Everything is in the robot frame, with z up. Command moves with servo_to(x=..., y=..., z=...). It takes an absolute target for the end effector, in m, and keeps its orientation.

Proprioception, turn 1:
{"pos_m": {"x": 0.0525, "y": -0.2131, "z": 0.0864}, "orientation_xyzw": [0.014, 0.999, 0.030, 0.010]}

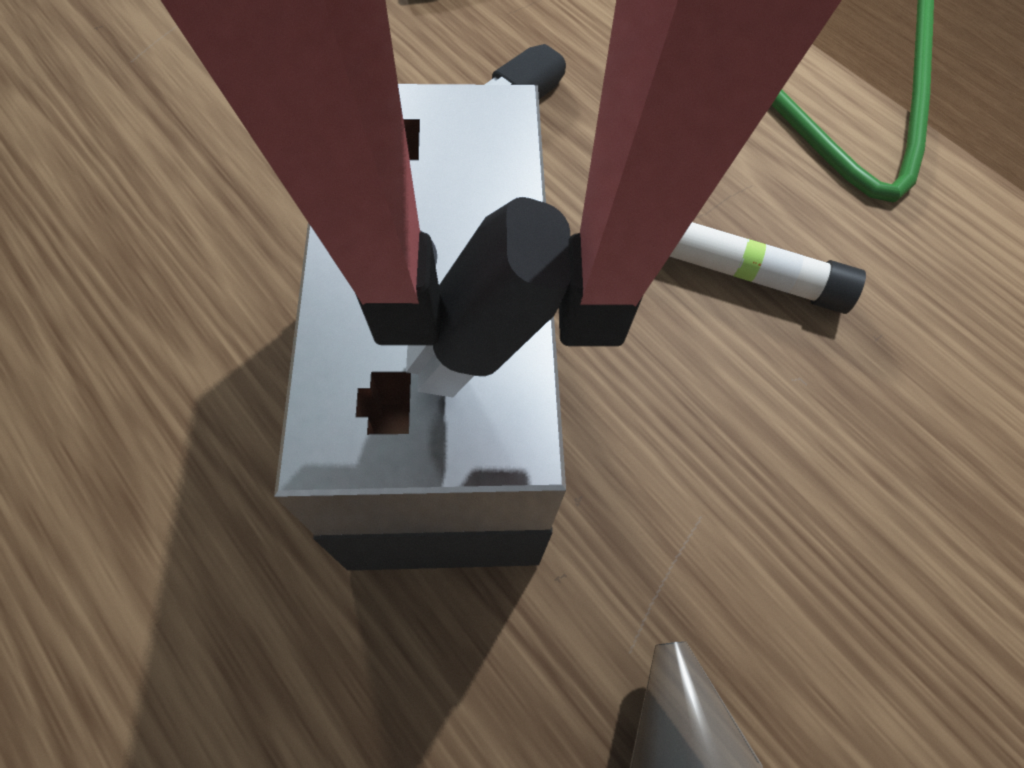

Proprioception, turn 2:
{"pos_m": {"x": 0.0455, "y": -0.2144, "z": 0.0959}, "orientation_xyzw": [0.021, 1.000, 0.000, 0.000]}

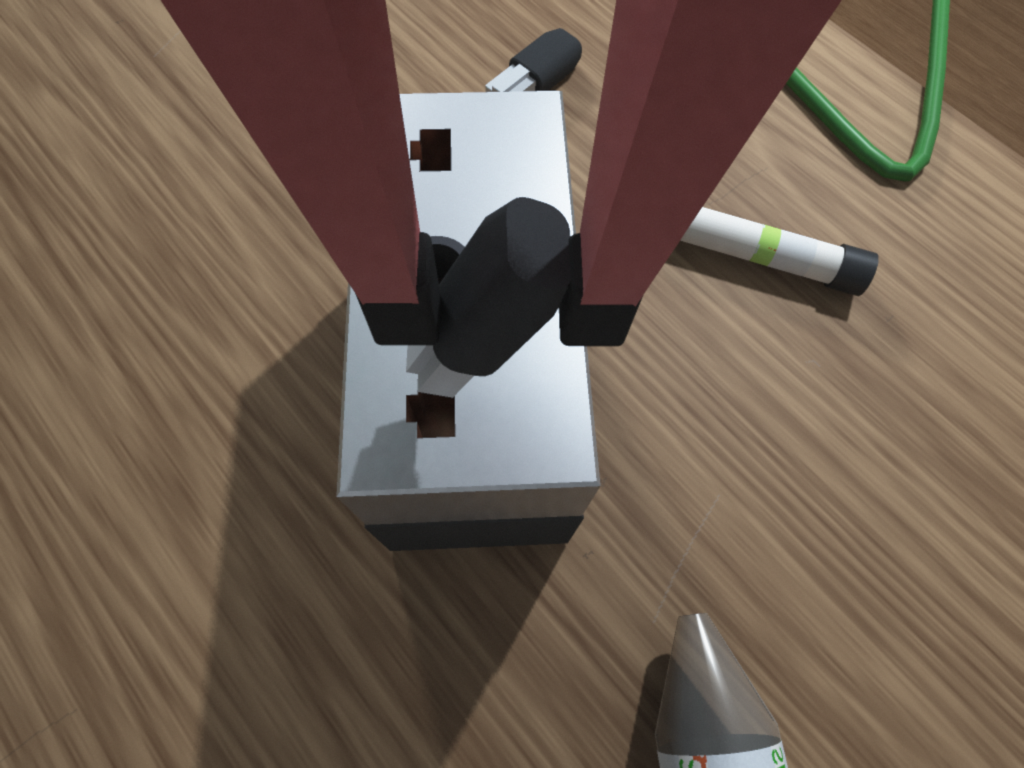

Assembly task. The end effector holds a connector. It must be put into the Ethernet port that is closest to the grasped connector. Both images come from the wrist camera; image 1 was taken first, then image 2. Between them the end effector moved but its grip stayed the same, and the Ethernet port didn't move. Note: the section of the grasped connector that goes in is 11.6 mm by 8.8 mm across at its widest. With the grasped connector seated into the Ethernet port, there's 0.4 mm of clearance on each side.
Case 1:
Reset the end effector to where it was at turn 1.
servo_to(x=0.0525, y=-0.2131, z=0.0864)
